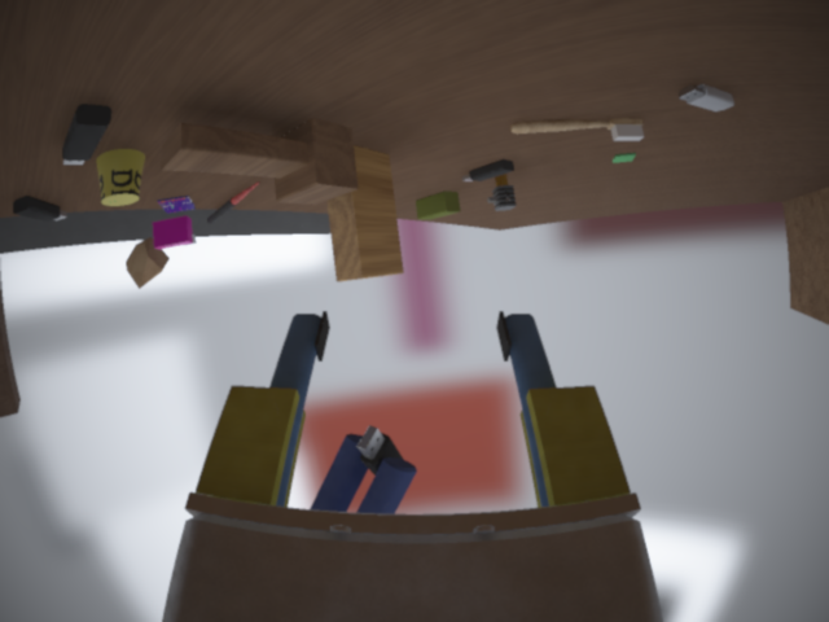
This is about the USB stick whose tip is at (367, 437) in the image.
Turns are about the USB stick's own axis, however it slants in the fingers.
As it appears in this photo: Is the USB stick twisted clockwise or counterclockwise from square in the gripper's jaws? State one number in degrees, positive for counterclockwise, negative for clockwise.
9.4
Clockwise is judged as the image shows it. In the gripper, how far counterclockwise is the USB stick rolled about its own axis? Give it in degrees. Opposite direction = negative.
9.4
